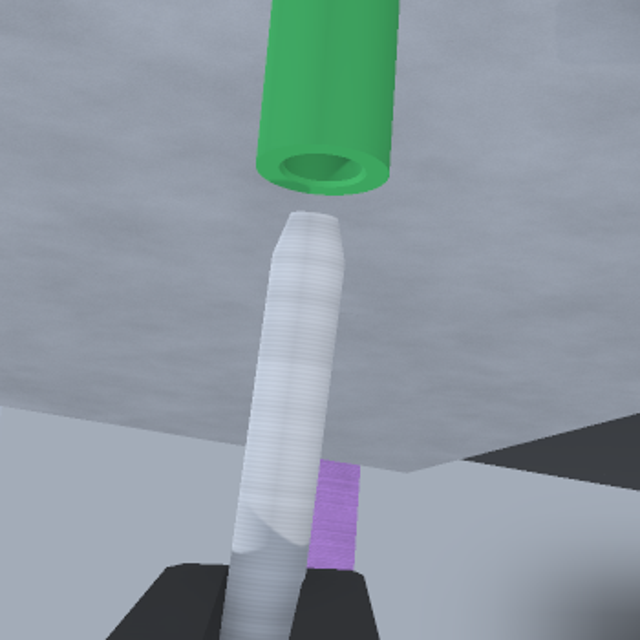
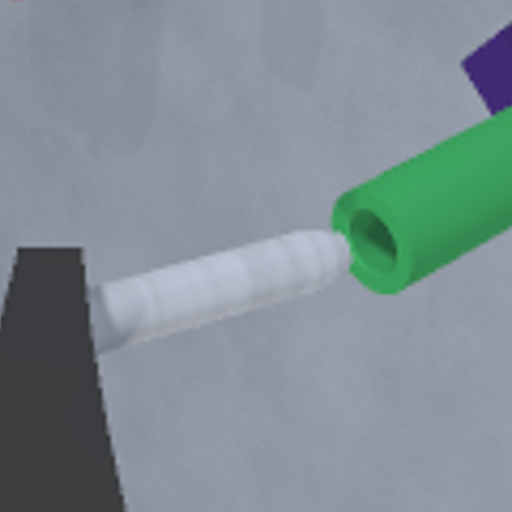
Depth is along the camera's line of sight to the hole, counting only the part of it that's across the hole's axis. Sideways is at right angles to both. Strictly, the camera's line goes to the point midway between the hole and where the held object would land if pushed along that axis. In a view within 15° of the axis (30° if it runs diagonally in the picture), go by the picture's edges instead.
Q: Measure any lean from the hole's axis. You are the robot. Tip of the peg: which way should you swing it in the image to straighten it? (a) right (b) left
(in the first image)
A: b
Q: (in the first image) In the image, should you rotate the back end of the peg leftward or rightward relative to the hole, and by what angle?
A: Rightward, 3°
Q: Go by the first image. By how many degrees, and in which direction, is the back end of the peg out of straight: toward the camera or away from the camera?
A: 11°, away from the camera
